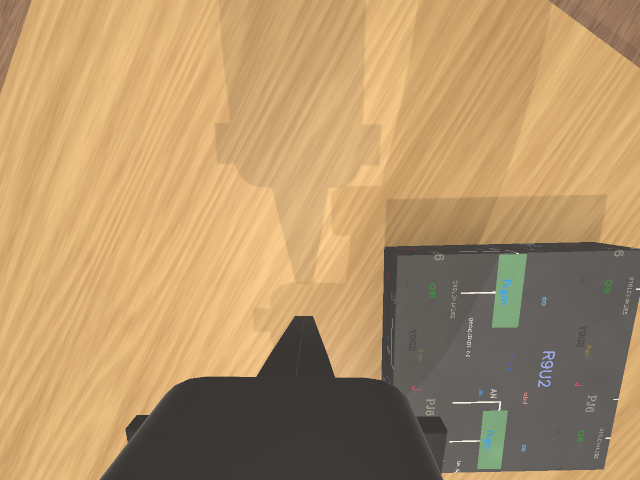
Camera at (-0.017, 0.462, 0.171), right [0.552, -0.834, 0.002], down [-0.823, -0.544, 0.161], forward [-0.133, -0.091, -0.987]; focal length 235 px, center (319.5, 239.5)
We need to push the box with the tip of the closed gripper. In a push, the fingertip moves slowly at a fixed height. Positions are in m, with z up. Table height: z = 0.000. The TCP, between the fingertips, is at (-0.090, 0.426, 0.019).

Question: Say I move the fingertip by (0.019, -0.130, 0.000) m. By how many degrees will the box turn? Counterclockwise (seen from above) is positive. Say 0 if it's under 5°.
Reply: 17

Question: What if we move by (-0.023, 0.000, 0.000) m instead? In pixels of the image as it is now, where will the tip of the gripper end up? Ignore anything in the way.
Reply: (286, 344)
